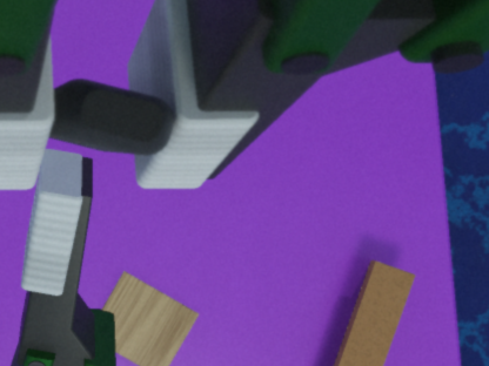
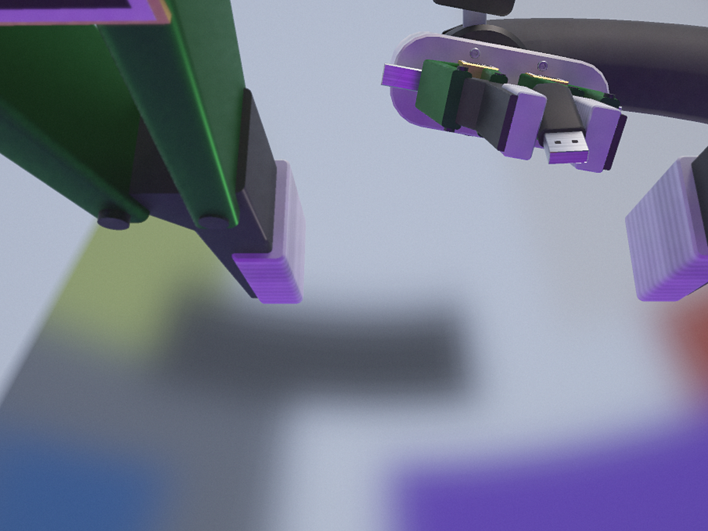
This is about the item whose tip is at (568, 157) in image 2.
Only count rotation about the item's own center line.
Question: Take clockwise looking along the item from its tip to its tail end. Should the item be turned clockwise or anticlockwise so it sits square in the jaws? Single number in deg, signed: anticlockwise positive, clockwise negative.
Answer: -15
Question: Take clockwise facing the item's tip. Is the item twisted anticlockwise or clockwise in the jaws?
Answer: anticlockwise
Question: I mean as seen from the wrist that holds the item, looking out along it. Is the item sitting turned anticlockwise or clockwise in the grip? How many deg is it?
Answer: clockwise, 15°
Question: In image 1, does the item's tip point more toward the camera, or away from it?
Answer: away
